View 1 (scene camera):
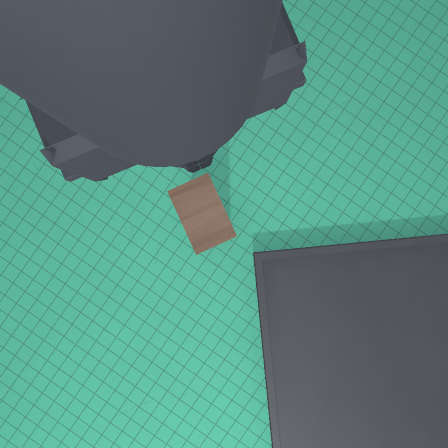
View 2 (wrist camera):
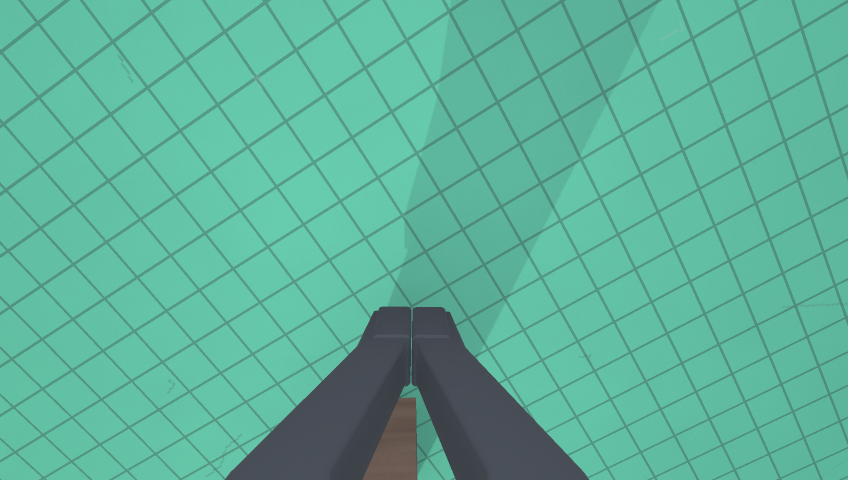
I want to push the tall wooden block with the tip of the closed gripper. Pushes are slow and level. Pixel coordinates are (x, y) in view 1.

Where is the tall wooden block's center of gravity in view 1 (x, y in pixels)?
(209, 218)
